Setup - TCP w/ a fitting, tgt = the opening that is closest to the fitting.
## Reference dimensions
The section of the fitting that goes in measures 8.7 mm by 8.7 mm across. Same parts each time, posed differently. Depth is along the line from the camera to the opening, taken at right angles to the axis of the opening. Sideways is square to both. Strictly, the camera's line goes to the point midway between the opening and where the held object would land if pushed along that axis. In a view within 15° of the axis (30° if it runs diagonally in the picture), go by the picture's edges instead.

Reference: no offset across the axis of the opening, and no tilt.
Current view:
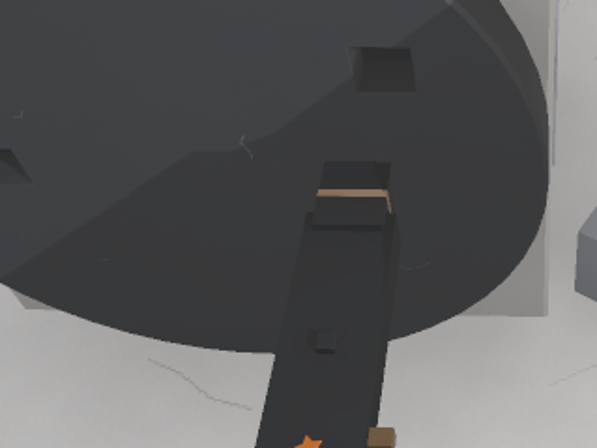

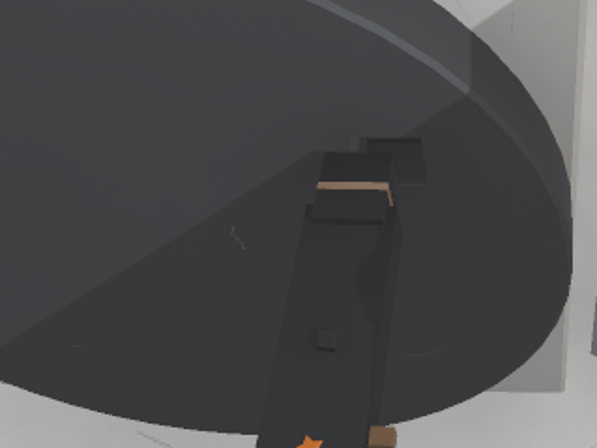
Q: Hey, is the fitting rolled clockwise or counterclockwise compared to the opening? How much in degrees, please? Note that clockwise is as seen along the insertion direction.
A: 0 degrees
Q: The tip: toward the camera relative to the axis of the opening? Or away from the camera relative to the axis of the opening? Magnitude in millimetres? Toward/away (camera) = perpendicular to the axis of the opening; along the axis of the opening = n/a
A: 1.6 mm away
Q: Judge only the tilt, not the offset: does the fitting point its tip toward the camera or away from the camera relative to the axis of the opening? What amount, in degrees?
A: 2 degrees toward
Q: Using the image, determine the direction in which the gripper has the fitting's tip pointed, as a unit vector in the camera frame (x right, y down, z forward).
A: [0.02, -0.80, 0.60]

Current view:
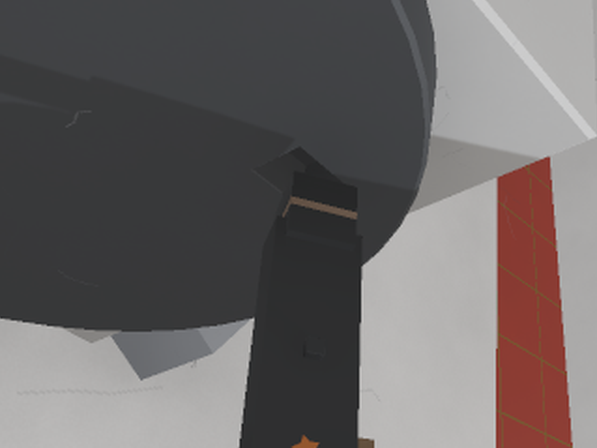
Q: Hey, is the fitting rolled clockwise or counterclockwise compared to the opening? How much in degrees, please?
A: 30 degrees counterclockwise
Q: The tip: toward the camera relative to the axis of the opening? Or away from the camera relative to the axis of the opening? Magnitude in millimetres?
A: 4.2 mm toward
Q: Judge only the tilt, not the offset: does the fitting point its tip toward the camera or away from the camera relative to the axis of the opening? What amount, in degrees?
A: 6 degrees away
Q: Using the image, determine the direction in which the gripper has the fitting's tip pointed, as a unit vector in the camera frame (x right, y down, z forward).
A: [-0.11, -0.72, 0.68]

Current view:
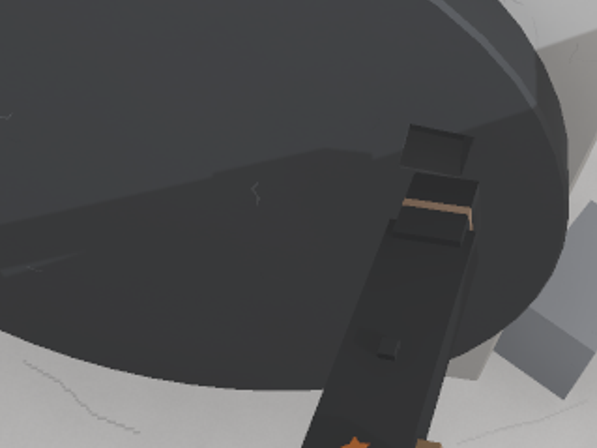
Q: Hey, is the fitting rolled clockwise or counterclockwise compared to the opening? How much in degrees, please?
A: 16 degrees counterclockwise
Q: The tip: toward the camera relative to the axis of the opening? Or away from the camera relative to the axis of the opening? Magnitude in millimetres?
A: 2.4 mm toward
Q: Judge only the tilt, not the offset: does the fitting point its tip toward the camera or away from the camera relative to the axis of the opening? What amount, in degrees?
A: 1 degree away
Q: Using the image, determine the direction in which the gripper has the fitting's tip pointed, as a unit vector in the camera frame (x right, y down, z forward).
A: [0.19, -0.73, 0.66]

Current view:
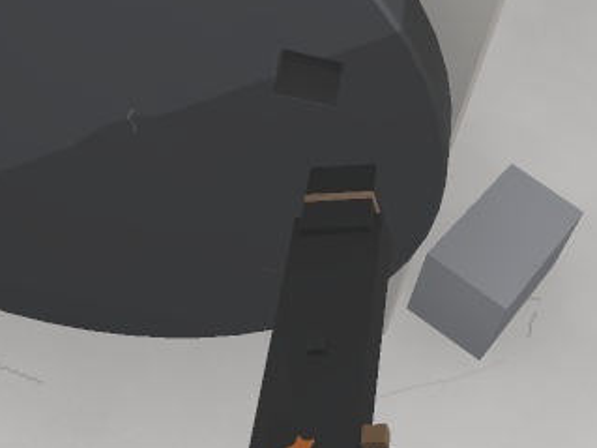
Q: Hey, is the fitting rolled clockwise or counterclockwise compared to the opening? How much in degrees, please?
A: 21 degrees counterclockwise
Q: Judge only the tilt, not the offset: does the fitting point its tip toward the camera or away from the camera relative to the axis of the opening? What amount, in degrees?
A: 1 degree away
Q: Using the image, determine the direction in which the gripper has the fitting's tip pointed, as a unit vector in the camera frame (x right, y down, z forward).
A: [-0.01, -0.76, 0.65]

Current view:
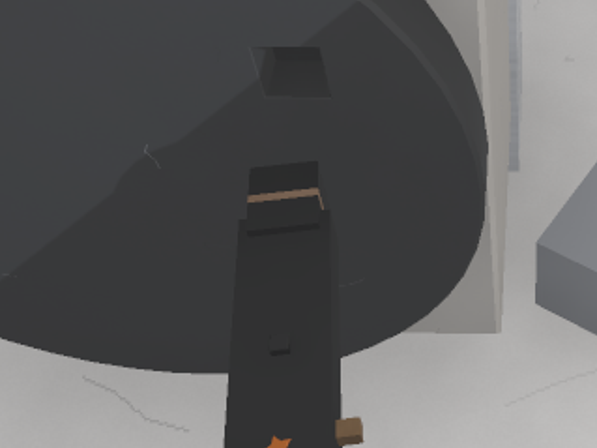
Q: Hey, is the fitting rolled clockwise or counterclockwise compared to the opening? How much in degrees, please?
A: 0 degrees
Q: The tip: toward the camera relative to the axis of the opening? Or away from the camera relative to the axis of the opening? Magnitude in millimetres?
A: 7.8 mm away
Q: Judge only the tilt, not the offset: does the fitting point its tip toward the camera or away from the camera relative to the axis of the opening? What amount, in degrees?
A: 3 degrees away
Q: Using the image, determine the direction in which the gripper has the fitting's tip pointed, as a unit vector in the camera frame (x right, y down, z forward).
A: [-0.15, -0.76, 0.63]
